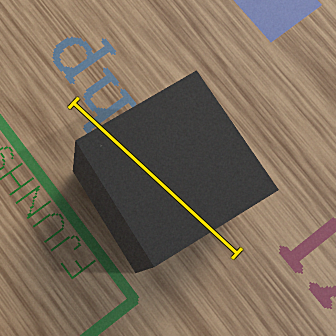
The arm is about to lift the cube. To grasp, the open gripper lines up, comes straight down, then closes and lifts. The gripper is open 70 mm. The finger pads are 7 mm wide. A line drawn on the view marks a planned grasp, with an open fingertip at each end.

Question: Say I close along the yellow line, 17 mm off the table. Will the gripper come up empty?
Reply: No
